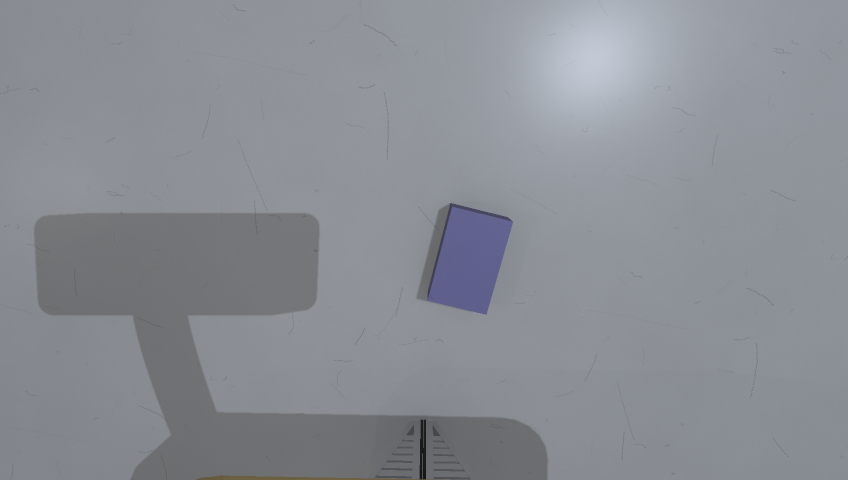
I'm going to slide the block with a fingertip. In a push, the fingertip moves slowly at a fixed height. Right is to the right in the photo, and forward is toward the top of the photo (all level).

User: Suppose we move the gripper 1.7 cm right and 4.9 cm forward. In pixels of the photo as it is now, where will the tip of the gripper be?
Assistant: (473, 298)

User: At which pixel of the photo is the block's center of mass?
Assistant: (468, 258)

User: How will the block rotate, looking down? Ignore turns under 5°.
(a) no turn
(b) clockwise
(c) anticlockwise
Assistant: c
